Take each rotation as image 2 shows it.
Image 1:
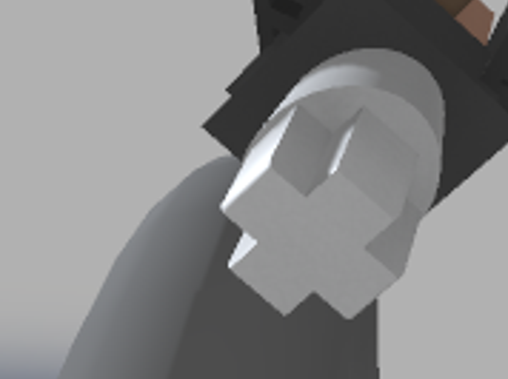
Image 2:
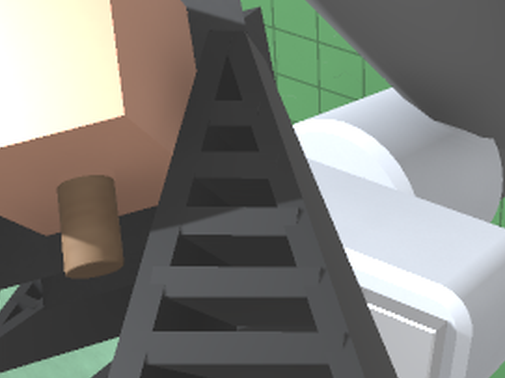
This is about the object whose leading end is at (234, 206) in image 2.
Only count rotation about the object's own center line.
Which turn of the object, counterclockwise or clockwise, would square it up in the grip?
clockwise
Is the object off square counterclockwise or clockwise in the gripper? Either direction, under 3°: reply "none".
counterclockwise
